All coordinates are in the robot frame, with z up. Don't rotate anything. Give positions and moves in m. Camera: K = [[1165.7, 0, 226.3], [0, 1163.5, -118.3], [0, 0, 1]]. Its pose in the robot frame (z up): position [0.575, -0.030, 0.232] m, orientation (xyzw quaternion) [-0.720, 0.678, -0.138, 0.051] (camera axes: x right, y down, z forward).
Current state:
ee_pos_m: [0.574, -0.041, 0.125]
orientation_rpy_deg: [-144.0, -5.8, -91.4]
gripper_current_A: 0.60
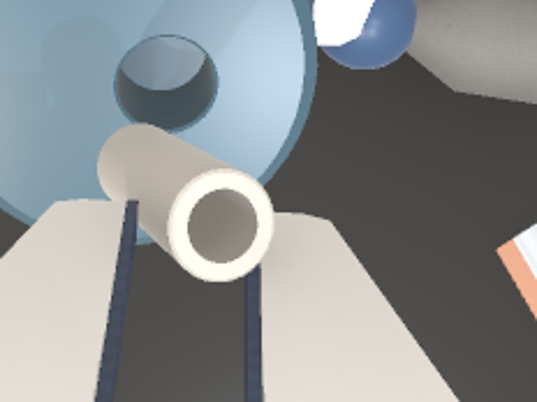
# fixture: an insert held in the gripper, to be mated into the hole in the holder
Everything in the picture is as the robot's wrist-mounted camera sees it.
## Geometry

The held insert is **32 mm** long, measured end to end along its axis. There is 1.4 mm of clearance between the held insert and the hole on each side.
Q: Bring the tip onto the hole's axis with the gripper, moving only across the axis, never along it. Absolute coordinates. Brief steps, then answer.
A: Now at [0.574, -0.041, 0.125]
Move by [0.003, -0.003, 0.001]
x: 0.574 + 0.003 = 0.577
y: -0.041 - 0.003 = -0.044
z: 0.125 + 0.001 = 0.126
So: [0.577, -0.044, 0.126]

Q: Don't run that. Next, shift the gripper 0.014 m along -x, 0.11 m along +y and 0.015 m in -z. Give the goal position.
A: [0.560, 0.069, 0.110]
